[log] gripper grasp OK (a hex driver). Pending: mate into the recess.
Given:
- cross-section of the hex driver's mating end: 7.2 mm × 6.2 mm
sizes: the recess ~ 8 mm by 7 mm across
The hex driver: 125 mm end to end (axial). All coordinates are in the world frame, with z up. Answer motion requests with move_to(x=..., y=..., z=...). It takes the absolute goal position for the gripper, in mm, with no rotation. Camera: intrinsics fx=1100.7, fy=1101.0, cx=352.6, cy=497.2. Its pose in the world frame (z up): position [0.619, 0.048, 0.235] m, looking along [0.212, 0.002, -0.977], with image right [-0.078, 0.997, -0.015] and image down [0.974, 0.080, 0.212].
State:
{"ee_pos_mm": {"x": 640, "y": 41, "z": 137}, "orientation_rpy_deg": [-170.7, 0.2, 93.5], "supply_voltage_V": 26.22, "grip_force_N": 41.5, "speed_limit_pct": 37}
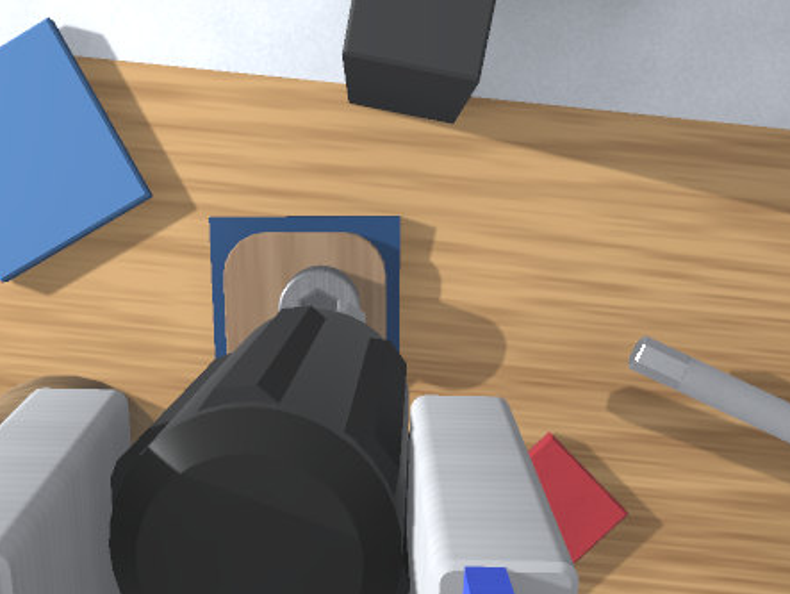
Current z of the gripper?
137 mm
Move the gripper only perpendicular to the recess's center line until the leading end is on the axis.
move_to(x=640, y=35, z=137)
